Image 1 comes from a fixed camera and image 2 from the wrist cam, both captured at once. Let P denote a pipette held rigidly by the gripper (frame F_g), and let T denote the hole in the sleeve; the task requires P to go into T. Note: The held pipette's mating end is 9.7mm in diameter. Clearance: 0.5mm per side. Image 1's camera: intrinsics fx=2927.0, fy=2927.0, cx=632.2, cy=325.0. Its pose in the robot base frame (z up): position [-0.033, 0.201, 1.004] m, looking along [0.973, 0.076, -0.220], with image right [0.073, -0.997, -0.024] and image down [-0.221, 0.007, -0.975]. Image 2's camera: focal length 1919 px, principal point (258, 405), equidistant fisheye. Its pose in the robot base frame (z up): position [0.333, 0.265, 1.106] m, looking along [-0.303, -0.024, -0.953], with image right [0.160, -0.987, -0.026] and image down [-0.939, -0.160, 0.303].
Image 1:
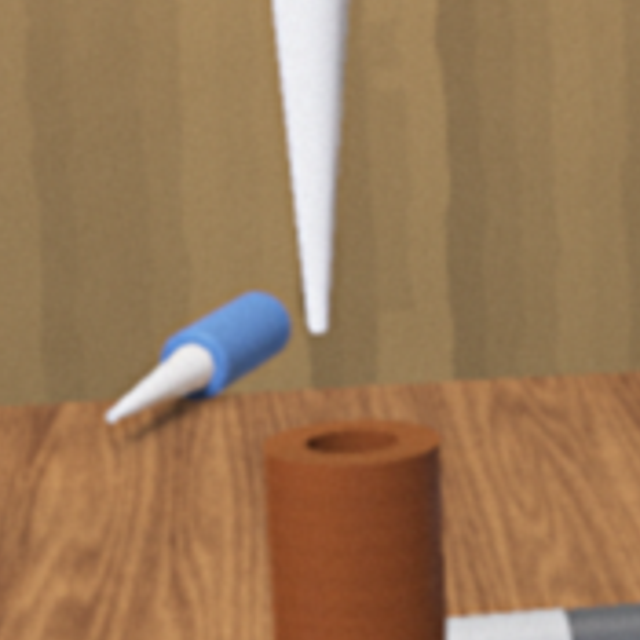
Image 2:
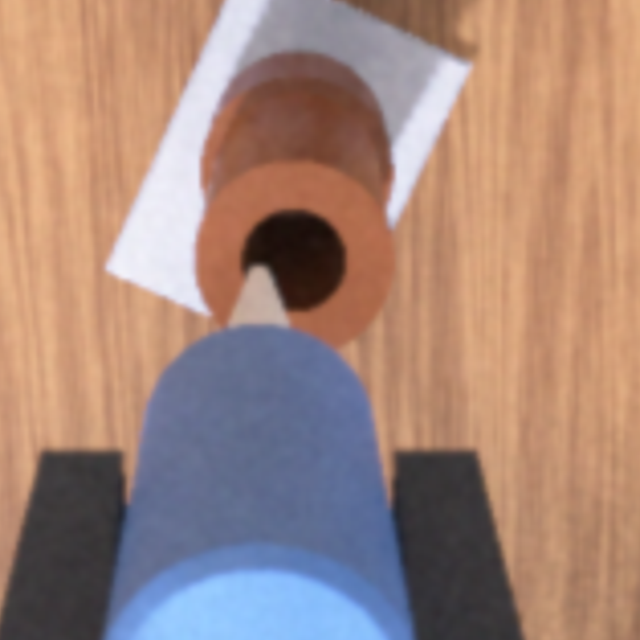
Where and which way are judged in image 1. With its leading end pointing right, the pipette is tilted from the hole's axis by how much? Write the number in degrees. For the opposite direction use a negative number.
-1

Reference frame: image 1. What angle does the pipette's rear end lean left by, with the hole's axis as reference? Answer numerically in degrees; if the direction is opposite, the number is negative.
-1

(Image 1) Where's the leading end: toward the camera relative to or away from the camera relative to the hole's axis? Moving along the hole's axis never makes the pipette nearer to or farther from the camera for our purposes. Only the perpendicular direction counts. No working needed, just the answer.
Away

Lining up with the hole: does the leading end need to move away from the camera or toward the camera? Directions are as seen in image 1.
Toward

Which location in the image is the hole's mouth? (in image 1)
(351, 441)

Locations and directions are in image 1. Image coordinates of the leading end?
(318, 328)

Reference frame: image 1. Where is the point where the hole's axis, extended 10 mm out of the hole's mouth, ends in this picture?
(347, 357)

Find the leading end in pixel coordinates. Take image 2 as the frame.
(258, 276)

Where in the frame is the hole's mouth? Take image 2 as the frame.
(293, 261)

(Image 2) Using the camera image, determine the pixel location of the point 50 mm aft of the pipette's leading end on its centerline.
(258, 450)

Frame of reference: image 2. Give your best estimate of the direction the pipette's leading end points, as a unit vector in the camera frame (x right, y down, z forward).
[0.00, -0.30, 0.95]

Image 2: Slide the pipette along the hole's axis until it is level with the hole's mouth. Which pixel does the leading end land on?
(262, 245)

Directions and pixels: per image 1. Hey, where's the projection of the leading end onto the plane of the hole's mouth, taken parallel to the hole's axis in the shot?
(324, 439)
